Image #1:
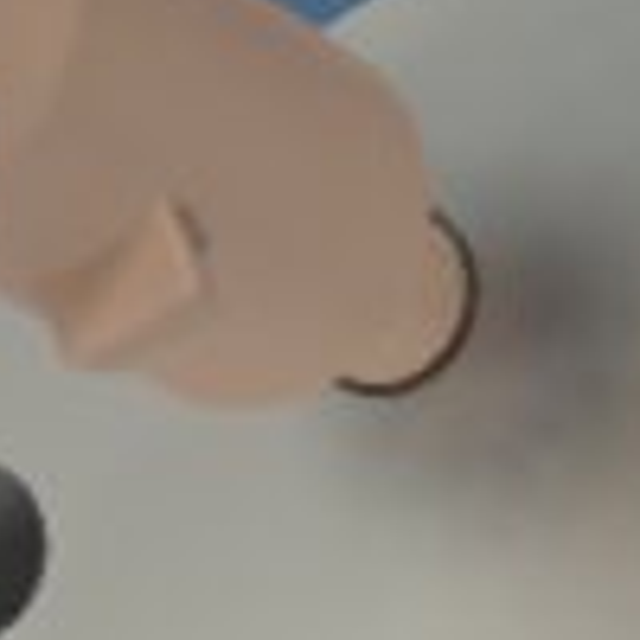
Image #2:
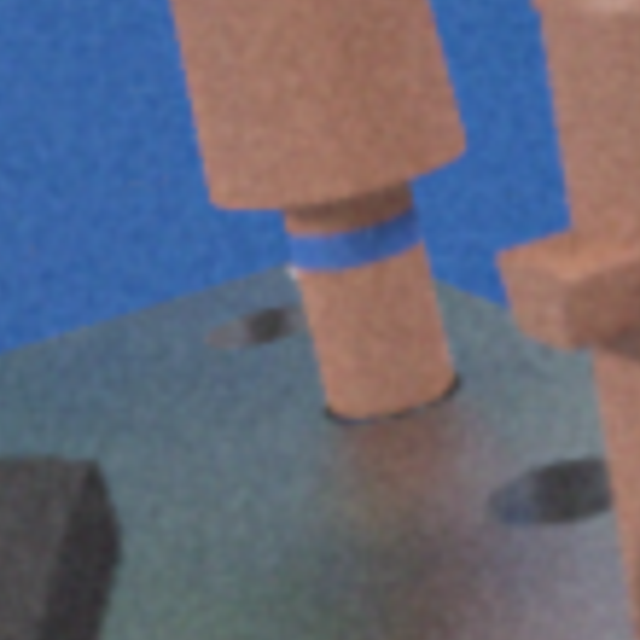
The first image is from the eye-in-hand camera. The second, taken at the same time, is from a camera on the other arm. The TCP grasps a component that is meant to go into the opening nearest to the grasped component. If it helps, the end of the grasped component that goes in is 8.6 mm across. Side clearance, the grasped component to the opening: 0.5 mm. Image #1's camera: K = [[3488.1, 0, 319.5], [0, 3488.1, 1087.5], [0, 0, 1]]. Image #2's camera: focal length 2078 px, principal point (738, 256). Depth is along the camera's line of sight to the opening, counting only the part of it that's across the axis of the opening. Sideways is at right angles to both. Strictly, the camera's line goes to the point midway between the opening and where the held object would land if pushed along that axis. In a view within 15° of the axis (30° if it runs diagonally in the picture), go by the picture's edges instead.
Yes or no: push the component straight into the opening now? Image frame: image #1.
Yes. It's lined up and straight, so slide it straight in.
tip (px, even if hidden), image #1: (384, 298)
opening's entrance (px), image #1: (386, 298)
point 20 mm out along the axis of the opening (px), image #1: (216, 198)
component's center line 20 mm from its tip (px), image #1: (215, 198)
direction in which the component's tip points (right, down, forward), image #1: [0.39, 0.01, 0.92]
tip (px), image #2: (392, 394)
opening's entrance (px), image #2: (393, 396)
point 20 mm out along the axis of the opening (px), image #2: (326, 113)
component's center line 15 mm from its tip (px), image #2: (343, 184)
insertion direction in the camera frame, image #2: [0.17, 0.94, 0.28]
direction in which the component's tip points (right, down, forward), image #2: [0.17, 0.94, 0.28]
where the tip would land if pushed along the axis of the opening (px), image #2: (393, 396)
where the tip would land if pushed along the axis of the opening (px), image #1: (386, 298)
